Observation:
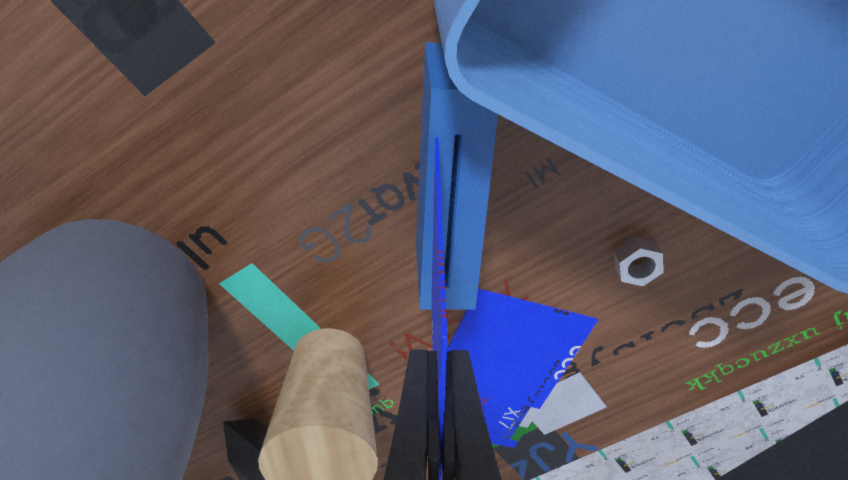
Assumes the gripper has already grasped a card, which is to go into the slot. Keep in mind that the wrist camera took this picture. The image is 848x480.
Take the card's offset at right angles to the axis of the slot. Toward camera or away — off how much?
0.8 mm toward the camera.

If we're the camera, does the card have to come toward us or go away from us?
away from us

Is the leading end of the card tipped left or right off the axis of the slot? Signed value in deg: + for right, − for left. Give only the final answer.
2.1

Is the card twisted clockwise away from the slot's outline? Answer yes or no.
No

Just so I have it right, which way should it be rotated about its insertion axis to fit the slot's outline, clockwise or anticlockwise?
Clockwise

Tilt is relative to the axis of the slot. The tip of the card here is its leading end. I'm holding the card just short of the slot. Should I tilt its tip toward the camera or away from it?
Toward the camera.

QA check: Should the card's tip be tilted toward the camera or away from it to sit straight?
The tip should be tilted 3.8° toward the camera.

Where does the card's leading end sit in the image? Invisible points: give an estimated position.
x=434, y=221

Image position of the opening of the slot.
x=451, y=218

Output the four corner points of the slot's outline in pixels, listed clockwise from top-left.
x=454, y=138, x=459, y=139, x=447, y=286, x=443, y=286

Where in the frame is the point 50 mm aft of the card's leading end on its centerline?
x=437, y=327

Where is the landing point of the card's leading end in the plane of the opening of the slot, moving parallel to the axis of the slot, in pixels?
x=434, y=217
